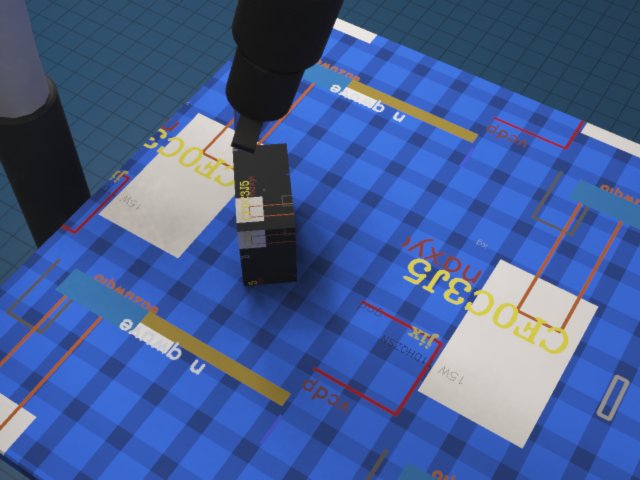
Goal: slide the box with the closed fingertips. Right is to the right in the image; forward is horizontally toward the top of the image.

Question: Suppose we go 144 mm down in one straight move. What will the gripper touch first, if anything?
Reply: The box
